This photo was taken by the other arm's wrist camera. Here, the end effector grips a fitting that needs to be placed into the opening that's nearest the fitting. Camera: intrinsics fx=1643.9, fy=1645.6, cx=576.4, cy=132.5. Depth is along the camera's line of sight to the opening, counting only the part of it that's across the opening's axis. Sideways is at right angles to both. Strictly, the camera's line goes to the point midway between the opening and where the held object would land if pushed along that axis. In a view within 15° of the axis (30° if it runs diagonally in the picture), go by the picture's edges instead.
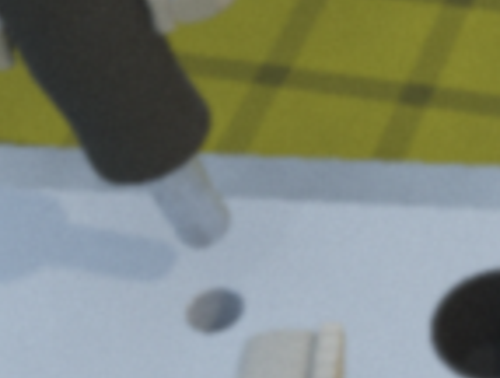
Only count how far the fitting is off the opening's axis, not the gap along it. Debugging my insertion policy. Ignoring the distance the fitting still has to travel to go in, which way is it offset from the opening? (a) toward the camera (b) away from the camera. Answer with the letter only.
b
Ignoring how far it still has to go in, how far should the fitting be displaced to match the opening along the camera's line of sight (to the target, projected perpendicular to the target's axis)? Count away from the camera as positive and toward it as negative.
-4.7 mm
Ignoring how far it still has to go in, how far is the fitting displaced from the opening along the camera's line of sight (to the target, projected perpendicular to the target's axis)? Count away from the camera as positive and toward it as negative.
+4.7 mm
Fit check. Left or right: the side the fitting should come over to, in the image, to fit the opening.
Left
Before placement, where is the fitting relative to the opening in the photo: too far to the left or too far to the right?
It's too far to the right.
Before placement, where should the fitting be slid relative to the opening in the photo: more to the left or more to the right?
It should be slid more to the left.
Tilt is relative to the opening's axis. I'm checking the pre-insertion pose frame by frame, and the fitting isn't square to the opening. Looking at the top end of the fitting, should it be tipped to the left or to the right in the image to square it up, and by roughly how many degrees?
To the right, about 10.3°
